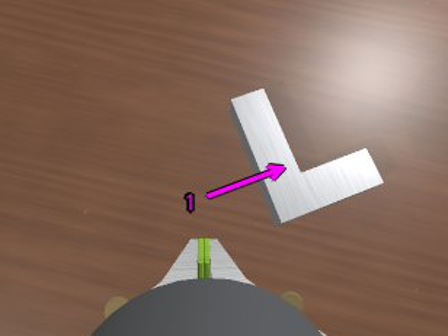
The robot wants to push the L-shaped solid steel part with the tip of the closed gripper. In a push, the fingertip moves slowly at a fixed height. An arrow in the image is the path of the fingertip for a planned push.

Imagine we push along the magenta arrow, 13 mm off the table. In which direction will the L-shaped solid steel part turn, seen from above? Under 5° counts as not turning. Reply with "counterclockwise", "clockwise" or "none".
none
